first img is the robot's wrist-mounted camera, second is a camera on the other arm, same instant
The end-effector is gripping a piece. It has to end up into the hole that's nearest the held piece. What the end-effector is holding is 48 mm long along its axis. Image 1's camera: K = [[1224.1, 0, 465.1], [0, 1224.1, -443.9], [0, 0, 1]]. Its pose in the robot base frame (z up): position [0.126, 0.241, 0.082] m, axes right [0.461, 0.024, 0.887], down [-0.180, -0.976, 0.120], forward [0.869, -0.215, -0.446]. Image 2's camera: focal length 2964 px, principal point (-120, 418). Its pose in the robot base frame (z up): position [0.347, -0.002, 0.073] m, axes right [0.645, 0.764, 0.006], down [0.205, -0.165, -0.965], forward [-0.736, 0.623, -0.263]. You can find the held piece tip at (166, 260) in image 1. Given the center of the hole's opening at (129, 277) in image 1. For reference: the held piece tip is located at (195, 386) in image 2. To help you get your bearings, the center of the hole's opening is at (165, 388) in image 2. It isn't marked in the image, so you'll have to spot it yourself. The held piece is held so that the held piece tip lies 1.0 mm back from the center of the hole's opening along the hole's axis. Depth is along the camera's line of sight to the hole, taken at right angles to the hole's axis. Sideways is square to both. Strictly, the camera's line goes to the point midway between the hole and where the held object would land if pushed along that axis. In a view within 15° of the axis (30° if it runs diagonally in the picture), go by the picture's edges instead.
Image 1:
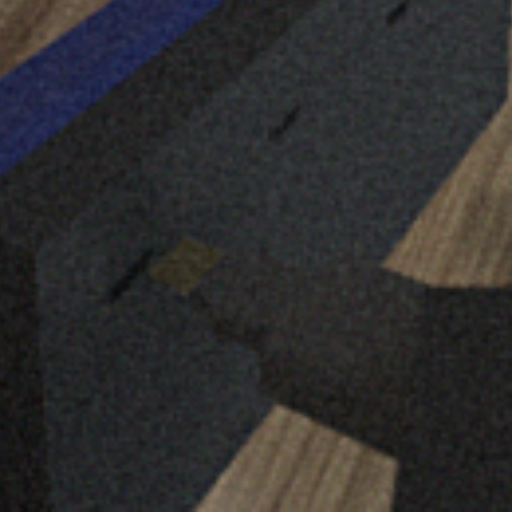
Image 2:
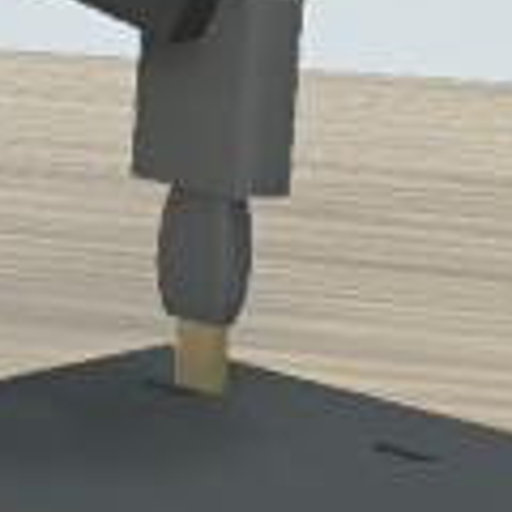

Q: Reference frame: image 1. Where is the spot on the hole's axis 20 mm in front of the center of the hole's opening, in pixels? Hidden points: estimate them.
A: (319, 373)

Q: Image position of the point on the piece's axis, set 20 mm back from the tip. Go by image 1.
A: (354, 341)

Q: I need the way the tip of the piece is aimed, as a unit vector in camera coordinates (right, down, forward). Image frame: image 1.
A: [-0.89, -0.07, 0.46]

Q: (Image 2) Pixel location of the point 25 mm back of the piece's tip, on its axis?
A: (218, 52)

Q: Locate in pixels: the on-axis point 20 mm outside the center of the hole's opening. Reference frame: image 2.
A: (174, 127)

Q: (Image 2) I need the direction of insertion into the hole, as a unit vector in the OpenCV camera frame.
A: [-0.01, 0.96, 0.26]

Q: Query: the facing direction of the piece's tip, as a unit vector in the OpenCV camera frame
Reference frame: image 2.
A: [-0.04, 0.97, 0.23]

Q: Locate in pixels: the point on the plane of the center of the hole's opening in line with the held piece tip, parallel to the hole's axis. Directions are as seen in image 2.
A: (194, 399)

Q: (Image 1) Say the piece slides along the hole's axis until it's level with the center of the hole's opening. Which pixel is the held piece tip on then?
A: (158, 255)

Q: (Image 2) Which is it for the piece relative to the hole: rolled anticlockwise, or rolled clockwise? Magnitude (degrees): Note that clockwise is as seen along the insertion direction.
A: Can't tell exactly from this view: somewhere between 10 degrees clockwise and 18 degrees anticlockwise. A closer look or another angle would help.

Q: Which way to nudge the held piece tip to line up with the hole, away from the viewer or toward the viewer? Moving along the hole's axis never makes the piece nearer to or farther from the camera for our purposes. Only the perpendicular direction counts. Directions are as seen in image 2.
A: Away

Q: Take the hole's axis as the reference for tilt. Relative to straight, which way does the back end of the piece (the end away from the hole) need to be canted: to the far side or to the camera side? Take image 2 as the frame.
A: Camera side

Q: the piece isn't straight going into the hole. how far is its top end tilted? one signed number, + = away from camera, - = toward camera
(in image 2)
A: +2°

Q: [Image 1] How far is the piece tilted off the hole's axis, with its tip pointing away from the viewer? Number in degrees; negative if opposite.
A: +2

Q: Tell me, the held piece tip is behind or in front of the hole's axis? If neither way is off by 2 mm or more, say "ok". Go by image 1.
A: Behind

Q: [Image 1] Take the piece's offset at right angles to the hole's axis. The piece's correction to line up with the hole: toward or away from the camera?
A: Toward
